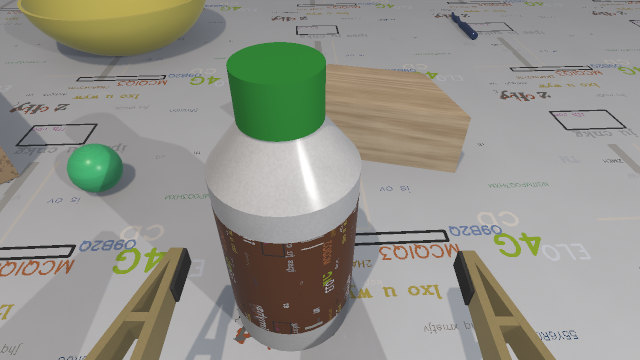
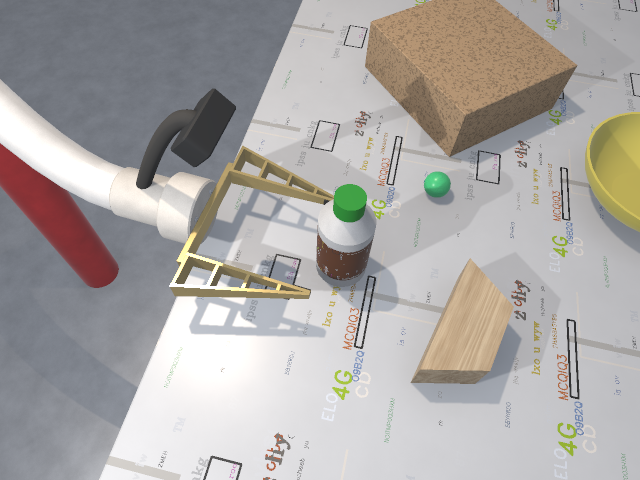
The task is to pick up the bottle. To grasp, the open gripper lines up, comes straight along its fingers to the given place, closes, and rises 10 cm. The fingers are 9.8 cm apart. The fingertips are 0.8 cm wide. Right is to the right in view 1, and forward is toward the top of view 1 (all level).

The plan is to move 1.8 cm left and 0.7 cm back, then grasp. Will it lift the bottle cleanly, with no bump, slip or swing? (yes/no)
no

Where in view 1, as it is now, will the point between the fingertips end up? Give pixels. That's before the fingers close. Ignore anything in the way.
[271, 271]

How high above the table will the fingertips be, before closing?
5.0 cm
